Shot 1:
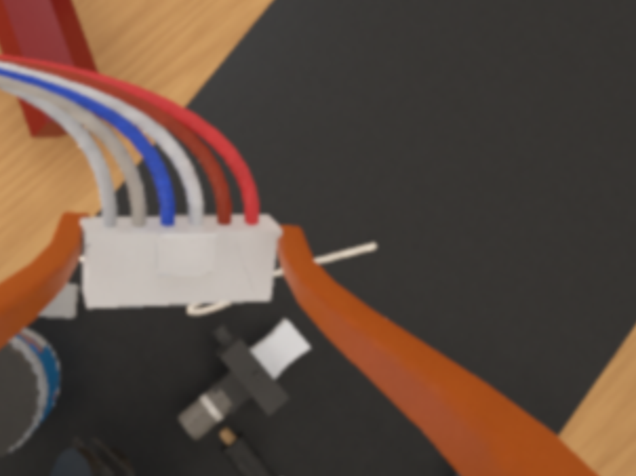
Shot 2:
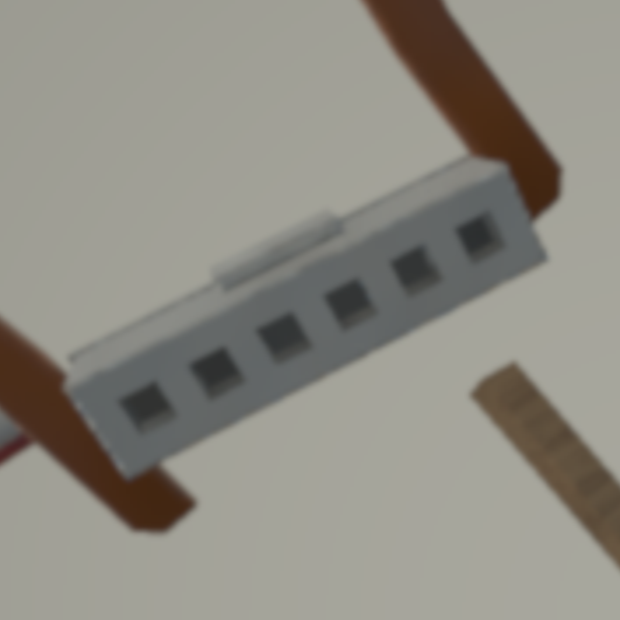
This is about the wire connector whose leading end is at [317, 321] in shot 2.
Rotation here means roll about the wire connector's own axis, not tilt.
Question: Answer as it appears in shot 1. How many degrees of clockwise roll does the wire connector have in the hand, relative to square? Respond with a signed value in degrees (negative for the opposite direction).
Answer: -12
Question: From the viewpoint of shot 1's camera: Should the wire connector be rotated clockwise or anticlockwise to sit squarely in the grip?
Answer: Clockwise
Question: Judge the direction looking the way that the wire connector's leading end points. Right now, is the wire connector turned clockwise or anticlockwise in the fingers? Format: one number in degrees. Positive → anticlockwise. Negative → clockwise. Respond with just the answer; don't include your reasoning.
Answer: 12
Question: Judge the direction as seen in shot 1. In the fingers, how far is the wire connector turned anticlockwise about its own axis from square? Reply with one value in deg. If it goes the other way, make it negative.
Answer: 12
